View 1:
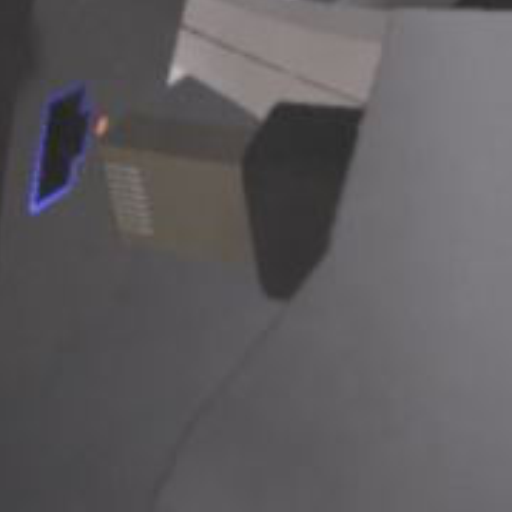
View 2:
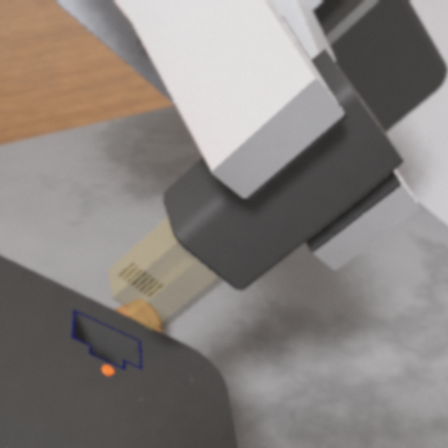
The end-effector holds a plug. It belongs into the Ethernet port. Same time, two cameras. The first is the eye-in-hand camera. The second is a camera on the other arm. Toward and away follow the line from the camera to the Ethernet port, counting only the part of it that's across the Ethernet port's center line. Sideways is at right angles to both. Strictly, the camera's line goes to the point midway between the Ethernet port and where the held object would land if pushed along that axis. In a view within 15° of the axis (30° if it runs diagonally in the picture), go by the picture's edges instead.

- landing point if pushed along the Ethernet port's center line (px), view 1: (52, 144)
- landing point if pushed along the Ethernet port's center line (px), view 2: (111, 336)
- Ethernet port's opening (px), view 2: (107, 339)
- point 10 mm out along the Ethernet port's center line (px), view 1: (145, 186)
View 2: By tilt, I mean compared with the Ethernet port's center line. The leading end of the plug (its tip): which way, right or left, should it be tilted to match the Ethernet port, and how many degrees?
Right, 14.5°
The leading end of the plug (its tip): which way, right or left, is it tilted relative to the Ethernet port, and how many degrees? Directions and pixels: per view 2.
Left, 14.5°
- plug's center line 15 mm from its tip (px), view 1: (268, 199)
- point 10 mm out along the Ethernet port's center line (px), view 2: (137, 295)
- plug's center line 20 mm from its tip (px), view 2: (226, 224)
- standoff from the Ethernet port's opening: 8 mm
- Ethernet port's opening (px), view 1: (59, 146)
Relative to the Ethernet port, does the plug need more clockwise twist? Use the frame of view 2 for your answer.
Yes.
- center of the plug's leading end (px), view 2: (134, 301)
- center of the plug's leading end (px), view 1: (121, 177)
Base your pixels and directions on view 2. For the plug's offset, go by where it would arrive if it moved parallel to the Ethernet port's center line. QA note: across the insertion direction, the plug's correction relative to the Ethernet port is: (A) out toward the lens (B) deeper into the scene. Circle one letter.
A
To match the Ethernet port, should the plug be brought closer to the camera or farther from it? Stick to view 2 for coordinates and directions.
Closer
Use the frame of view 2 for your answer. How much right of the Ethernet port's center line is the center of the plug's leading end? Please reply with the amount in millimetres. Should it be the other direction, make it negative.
0
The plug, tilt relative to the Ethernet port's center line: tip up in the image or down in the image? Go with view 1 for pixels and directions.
down
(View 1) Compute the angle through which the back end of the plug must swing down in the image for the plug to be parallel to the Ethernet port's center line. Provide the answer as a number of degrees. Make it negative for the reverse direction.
13.5
